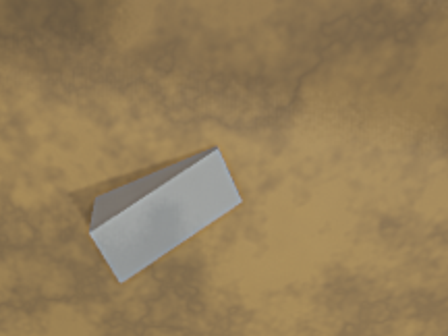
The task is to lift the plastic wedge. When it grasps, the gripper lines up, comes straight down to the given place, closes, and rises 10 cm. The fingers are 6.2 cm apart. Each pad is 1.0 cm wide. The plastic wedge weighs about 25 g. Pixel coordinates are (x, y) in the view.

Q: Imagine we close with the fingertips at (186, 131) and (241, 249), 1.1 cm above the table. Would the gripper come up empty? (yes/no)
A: yes
